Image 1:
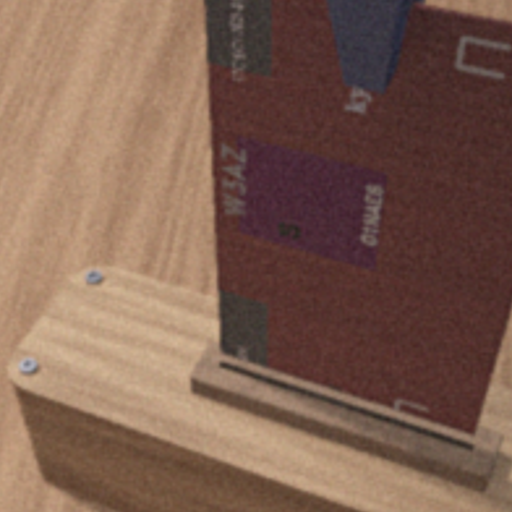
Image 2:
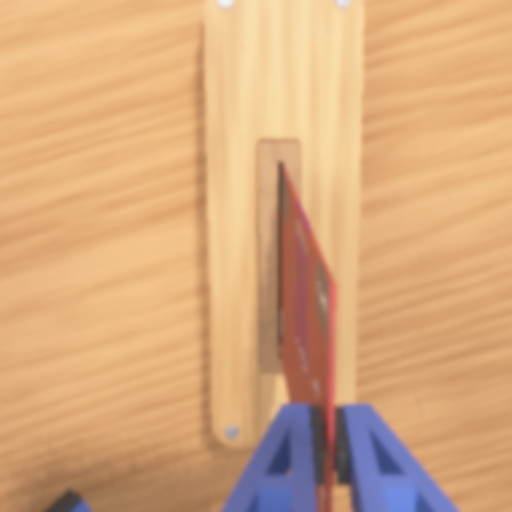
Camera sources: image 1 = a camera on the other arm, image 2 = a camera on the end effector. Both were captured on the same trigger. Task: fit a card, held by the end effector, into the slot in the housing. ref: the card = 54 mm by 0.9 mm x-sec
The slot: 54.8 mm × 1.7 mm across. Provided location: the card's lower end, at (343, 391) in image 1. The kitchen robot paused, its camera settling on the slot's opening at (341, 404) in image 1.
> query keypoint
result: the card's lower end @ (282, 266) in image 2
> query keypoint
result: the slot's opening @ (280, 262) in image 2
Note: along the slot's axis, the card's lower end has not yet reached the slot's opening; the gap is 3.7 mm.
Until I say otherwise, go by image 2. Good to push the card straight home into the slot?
Yes. It's lined up and straight, so guide it straight in.
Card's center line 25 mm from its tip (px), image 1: (352, 307)
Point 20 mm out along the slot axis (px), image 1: (348, 339)
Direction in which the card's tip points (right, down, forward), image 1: [0.04, 0.63, 0.78]
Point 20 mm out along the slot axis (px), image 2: (288, 289)
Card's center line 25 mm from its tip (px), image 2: (292, 302)
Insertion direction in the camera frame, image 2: [-0.09, -0.22, 0.97]
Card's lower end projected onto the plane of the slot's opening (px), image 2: (281, 262)
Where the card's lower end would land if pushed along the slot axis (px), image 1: (341, 403)
